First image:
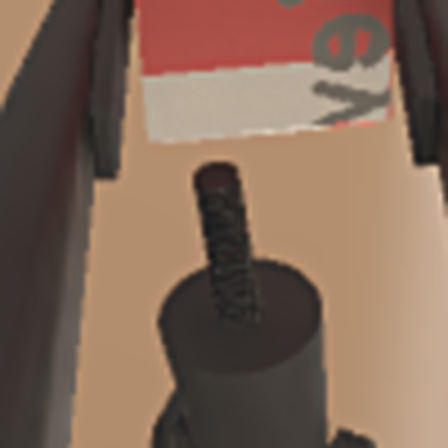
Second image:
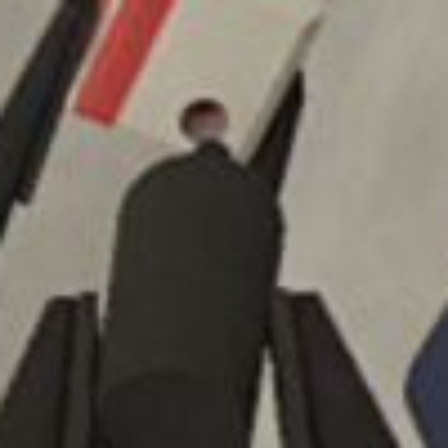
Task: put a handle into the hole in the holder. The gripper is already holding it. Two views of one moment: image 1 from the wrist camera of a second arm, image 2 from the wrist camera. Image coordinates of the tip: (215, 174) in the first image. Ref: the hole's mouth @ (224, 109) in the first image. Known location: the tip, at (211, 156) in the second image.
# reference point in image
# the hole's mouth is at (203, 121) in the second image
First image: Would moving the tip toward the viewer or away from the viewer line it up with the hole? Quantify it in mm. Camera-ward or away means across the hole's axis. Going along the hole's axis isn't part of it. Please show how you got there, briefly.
The first image: tip at (215, 174), hole at (224, 109)
The second image: tip at (211, 156), hole at (203, 121)
Let g be the gap along the axis, d the offset away from the first image's camera, and s the offset to the right in the first image
s ≈ -1.4 mm
In the first image it looks 7.8 mm out along the axis: 0.78 g - 0.62 d = 7.8
In the second image it looks 5.0 mm out along the axis: 0.38 g - 0.83 d - 0.4 s = 5.0
Solving: g = 9.0 mm, d = -1.2 mm
=> 1.2 mm away

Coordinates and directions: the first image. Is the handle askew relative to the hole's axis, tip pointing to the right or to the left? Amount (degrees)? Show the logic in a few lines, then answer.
Tip at (215, 174)
50 mm back along its center line: (262, 442)
If it were straight, that would be at (233, 438)
The difference has a component of 28.9 px to the right
At about 7.09 px/mm, that's 28.9 / 7.09 = 4.1 mm
Its rear end leans asin(4.1 / 50) = 5° that way, so its tip points to the left
=> 5° left

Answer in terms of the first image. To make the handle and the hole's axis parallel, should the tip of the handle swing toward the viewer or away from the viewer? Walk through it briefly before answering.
Tip at (215, 174)
50 mm back along its center line: (262, 442)
If it were straight, that would be at (233, 438)
The difference has a component of 7.3 px toward the viewer
At about 5.4 px/mm, that's 7.3 / 5.4 = 1.4 mm
Its rear end leans asin(1.4 / 50) = 2° that way, so its tip points away from the viewer
=> toward
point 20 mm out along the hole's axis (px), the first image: (231, 233)
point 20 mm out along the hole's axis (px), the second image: (207, 178)
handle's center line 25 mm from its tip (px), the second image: (200, 234)
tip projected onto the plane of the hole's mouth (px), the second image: (209, 132)
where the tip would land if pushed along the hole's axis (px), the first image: (212, 116)

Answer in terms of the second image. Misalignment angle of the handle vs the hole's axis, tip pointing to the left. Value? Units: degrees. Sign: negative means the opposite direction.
-5
